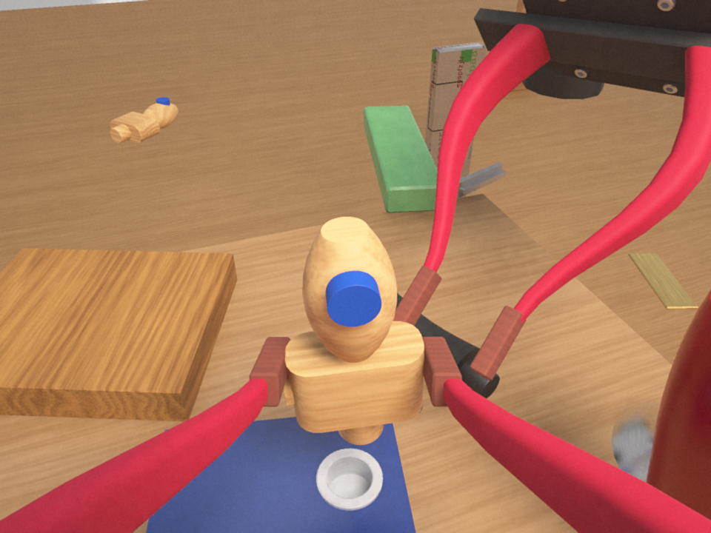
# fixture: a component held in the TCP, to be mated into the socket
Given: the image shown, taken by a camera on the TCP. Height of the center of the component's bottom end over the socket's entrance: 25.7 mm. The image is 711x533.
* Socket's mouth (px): [349, 476]
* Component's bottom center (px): [360, 426]
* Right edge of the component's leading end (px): [382, 425]
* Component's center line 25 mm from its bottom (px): [355, 360]
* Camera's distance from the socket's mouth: 17.3 cm
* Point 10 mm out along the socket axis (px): [349, 455]
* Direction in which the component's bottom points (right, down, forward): [0.06, 0.80, 0.60]
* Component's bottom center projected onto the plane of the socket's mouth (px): [360, 481]
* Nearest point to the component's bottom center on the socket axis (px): [348, 420]
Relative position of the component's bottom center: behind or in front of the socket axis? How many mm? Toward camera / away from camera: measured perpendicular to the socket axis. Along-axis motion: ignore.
In front, 2 mm
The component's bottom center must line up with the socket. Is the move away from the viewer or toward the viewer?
Away
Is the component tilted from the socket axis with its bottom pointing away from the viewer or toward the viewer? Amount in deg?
Away, 0.2°
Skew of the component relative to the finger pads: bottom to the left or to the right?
Right
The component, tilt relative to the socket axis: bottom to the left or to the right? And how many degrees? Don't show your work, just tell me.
Right, 3.2°
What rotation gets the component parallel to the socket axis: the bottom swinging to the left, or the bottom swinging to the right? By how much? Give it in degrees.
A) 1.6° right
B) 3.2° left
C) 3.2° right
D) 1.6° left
B
